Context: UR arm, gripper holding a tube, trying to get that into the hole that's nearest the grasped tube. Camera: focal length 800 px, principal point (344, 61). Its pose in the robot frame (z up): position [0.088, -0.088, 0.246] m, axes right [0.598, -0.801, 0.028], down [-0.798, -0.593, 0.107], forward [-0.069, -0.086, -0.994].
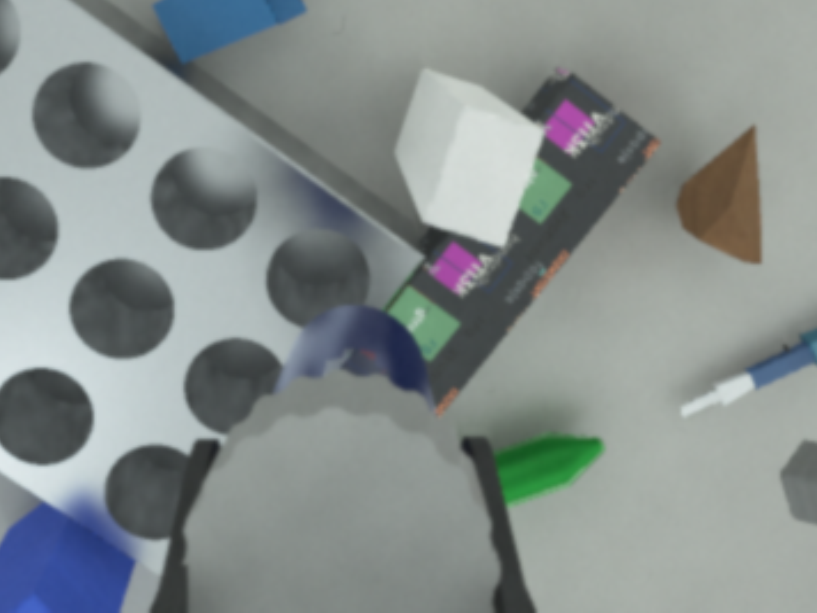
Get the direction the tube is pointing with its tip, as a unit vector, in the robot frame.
[-0.12, -0.17, -0.98]
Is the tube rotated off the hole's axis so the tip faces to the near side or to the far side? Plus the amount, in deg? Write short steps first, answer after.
If it were straight, the tube would be seen about 28° from end-on
It's seen about 16° from end-on
Its rear end leans 28 - 16 = 12° to the near side, so its tip points to the far side
Answer: Far side, 12°
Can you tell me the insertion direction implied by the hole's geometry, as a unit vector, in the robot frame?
[0.00, 0.00, -1.00]
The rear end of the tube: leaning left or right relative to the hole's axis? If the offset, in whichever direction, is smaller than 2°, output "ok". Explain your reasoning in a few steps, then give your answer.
Tip at (355, 375)
50 mm back along its center line: (346, 484)
If it were straight, that would be at (371, 555)
The difference has a component of 22.6 px left
At about 7.24 px/mm, that's 22.6 / 7.24 = 3.1 mm
Its rear end leans asin(3.1 / 50) = 4° that way, so its tip points right
Answer: Left
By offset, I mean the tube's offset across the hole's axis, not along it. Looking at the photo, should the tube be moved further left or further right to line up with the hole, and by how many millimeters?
Further left, 8.0 mm
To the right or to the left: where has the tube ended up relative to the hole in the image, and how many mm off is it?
To the right, 8.0 mm
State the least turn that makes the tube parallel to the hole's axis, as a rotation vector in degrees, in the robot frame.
[10, -7, 0]
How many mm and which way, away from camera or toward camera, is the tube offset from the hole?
3.3 mm toward the camera.
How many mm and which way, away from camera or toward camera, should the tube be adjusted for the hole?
3.3 mm away from the camera.
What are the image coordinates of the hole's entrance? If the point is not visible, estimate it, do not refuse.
(318, 279)
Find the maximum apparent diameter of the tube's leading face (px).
131 px
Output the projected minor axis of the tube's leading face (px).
126 px
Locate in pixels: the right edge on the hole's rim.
(370, 277)
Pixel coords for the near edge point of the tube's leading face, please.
(354, 311)
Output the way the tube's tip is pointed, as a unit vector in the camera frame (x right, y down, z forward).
[0.04, 0.09, 0.99]
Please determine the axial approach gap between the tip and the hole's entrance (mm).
60.4 mm
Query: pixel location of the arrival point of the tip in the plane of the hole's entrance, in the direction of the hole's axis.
(346, 267)
